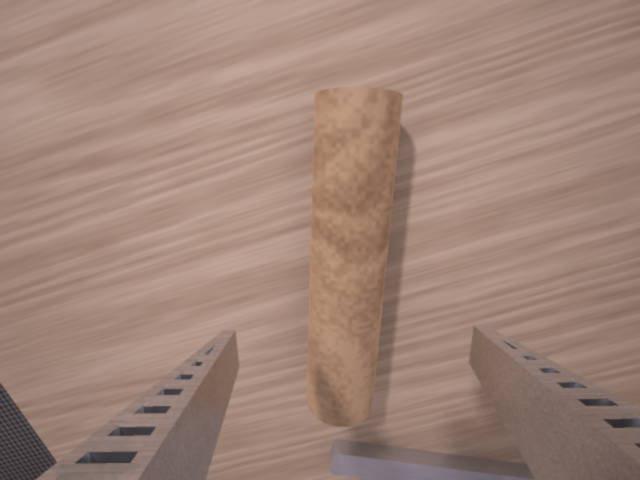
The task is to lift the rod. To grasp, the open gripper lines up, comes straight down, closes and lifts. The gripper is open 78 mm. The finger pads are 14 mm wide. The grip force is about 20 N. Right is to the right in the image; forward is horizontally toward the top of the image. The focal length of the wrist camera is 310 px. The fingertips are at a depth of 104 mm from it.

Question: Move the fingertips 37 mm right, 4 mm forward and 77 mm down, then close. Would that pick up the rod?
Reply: No.

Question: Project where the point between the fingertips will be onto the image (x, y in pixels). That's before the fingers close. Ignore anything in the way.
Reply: (405, 259)

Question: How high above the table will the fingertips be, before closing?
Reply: 11 mm
